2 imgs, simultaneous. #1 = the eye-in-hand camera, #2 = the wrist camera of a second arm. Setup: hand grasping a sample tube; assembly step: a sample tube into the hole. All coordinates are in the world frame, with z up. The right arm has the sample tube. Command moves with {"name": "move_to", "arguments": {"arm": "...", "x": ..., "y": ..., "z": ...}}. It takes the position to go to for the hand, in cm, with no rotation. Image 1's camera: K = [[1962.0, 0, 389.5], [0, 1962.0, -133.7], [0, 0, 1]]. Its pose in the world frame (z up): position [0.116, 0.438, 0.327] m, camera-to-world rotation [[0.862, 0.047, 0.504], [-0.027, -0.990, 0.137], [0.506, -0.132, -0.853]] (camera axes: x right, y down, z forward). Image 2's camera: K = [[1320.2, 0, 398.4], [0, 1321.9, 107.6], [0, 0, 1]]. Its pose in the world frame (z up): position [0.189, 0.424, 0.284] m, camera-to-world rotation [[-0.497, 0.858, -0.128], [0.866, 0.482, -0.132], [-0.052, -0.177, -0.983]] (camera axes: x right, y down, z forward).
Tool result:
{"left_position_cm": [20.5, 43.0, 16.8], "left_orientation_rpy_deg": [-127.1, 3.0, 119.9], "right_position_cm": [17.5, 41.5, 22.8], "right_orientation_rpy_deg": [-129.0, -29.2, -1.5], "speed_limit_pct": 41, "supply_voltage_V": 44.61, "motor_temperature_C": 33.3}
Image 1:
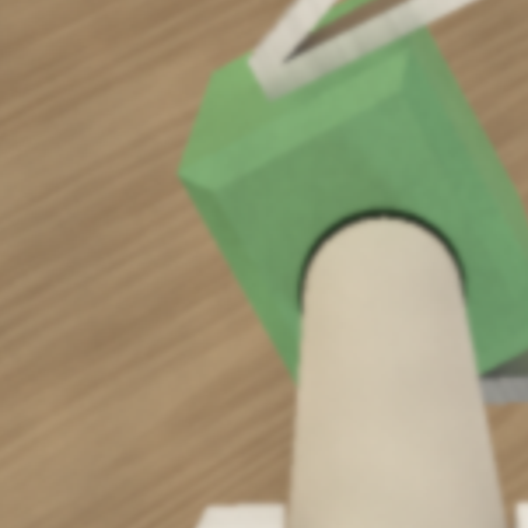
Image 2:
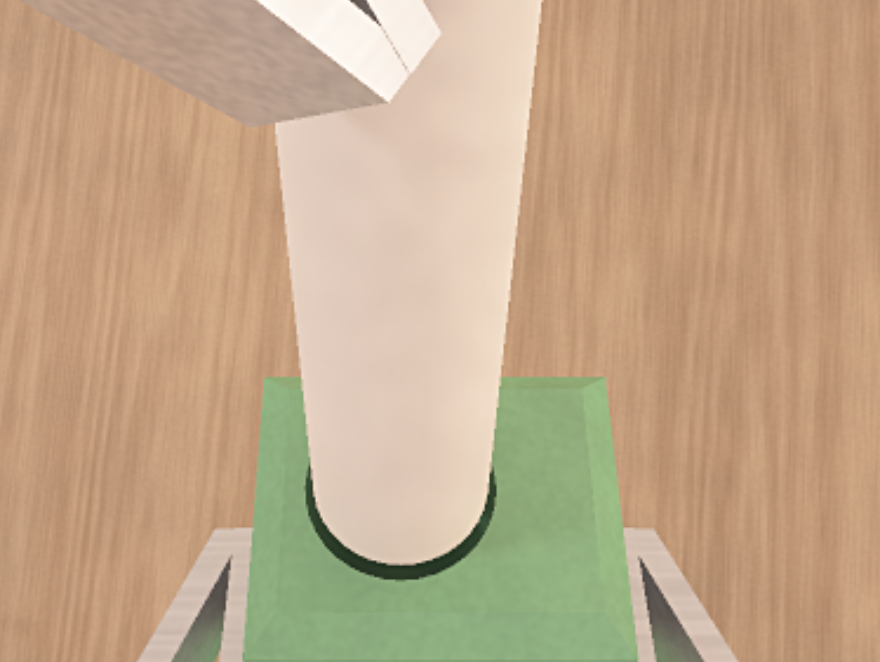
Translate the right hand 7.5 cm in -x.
{"name": "move_to", "arguments": {"arm": "right", "x": 10.0, "y": 41.5, "z": 22.8}}

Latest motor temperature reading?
33.3 C
